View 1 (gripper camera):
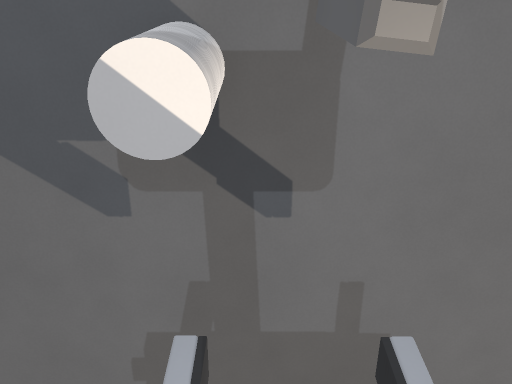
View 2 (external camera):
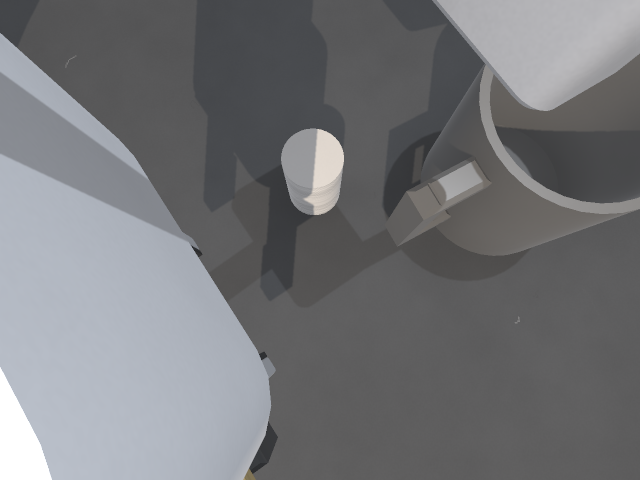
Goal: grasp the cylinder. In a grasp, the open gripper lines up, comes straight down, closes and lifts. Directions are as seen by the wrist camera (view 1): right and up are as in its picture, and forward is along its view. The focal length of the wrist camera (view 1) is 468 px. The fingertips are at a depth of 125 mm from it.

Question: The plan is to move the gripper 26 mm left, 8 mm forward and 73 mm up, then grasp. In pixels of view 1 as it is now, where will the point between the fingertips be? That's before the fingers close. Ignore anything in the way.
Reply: (198, 88)

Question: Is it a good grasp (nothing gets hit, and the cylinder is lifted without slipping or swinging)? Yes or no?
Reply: Yes

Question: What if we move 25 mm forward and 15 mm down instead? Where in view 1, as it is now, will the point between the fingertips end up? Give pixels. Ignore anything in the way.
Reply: (286, 376)

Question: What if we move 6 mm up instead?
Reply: (292, 332)

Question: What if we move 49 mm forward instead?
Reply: (282, 309)
